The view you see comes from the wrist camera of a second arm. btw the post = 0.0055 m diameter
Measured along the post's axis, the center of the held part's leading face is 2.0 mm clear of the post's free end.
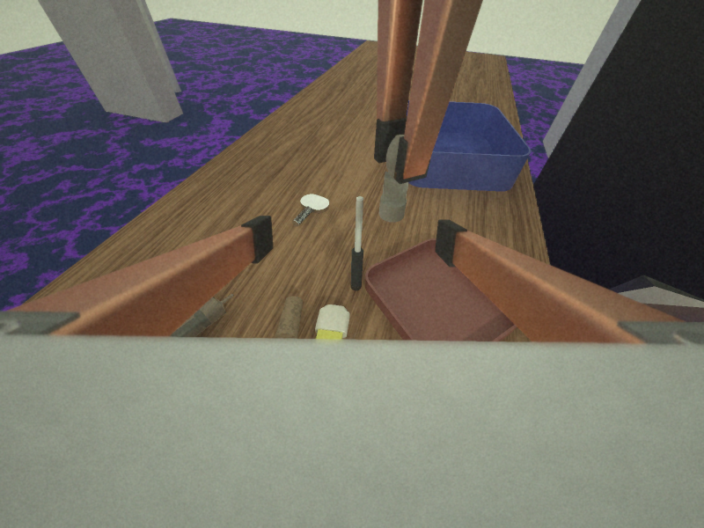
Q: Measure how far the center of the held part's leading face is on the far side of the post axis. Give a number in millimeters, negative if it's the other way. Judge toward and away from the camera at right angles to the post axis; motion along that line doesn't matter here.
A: -18
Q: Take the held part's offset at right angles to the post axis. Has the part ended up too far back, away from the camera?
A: No
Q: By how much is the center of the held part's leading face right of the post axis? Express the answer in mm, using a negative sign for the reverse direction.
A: 23
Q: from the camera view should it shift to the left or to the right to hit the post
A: to the left
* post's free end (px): (360, 197)
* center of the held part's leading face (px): (391, 214)
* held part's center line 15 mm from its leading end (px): (394, 196)
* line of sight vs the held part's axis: 51°
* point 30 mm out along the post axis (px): (361, 160)
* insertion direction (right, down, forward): [-0.03, 0.67, 0.74]
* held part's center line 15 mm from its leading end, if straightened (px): (394, 196)
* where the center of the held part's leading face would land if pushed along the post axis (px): (391, 216)
